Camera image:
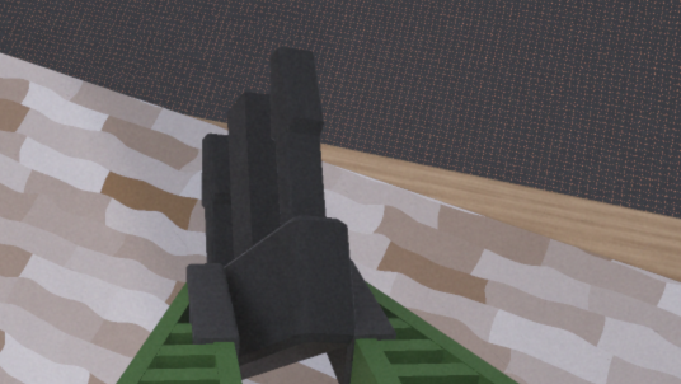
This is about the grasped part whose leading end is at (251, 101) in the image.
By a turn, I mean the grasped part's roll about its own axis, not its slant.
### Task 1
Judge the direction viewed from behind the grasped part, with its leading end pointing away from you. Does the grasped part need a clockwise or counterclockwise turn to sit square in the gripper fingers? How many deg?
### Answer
18.5° counterclockwise
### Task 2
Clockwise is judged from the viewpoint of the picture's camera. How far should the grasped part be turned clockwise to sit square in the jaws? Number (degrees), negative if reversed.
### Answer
-18.5
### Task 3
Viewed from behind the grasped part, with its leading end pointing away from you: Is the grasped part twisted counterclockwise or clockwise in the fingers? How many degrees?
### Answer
18.5° clockwise
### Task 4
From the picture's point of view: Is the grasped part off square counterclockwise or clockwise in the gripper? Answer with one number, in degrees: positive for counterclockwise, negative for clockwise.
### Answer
-18.5
